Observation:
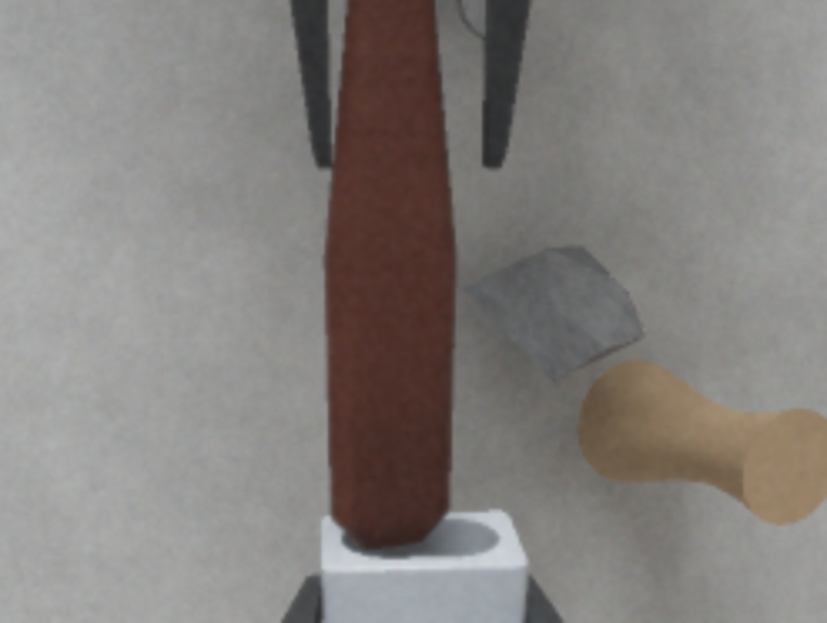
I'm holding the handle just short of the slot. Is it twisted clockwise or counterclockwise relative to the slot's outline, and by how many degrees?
Counterclockwise, 16 degrees.
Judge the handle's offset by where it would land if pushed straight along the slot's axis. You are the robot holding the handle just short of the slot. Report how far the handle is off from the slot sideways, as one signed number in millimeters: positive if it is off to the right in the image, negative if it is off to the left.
-4.0 mm
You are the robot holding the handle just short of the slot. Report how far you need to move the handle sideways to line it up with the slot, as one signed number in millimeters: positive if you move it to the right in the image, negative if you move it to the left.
+4.0 mm
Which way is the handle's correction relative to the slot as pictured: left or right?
Right
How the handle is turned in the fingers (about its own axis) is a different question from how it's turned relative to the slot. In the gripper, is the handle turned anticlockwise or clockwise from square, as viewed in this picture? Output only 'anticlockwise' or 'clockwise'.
anticlockwise
